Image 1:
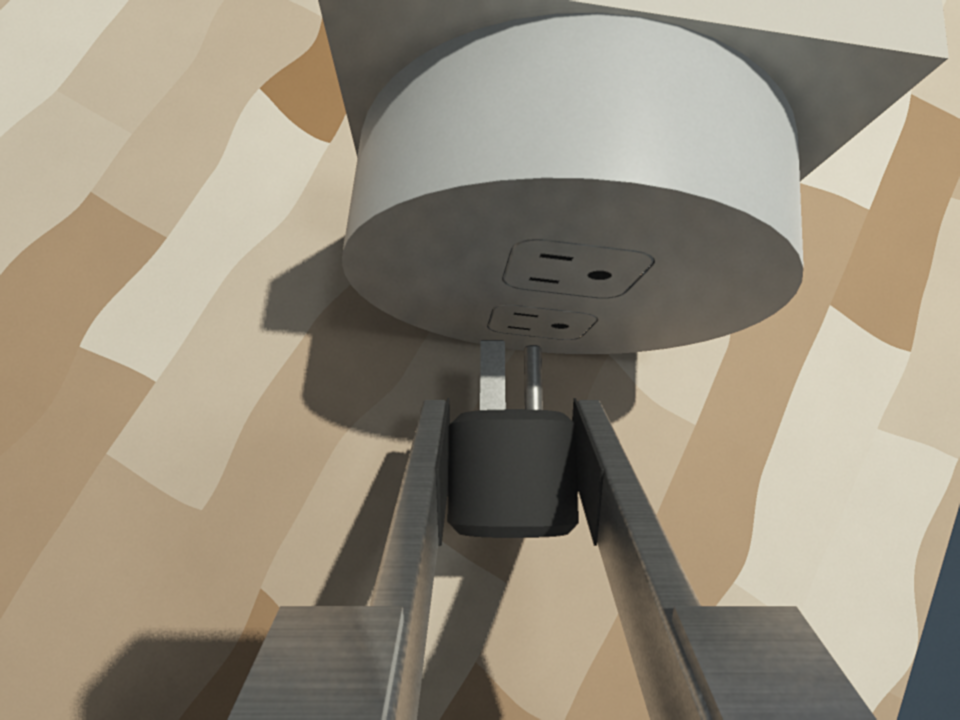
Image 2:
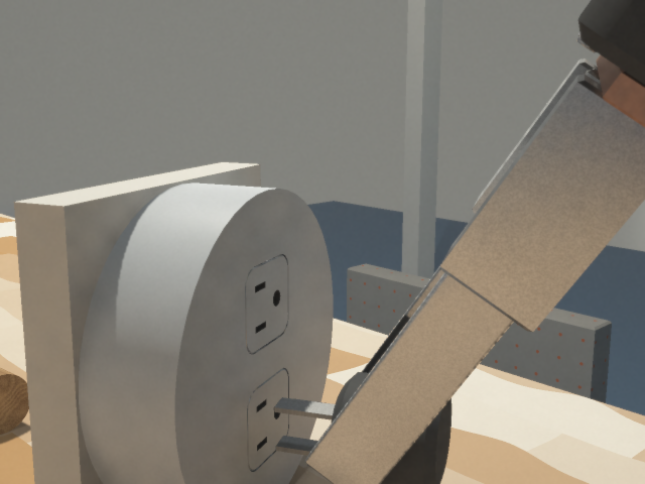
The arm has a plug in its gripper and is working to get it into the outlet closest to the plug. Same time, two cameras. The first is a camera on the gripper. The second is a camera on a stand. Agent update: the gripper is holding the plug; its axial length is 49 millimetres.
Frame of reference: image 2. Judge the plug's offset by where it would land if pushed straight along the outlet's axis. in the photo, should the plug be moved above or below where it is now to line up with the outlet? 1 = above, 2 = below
2

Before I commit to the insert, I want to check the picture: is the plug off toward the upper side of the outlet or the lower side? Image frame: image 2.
It's off toward the upper side in the picture.

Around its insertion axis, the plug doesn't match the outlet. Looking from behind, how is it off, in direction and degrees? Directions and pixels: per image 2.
Counter-clockwise by 5°

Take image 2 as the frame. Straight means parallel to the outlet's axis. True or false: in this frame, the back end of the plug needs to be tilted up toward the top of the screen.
False

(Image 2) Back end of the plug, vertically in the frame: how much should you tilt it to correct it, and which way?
2°, down

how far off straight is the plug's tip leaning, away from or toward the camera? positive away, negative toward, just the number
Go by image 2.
-5°

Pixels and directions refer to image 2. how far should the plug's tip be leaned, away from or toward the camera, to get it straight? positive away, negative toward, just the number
+5°

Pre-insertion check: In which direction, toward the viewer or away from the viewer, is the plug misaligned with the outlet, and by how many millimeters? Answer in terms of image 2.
Toward the viewer, 10.5 mm

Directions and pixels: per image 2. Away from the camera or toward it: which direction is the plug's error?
Toward the camera.
